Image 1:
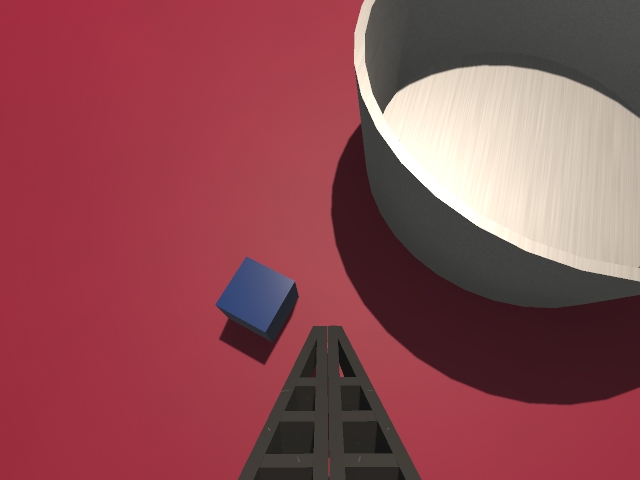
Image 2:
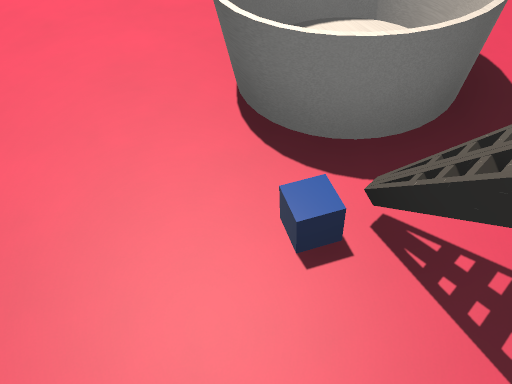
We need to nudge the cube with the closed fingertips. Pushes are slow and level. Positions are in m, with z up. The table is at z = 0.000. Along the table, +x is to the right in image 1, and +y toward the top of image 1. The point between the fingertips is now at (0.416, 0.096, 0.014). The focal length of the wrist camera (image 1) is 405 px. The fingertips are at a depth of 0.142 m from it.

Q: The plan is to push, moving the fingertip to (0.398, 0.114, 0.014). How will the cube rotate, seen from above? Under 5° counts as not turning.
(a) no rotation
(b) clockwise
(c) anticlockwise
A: c
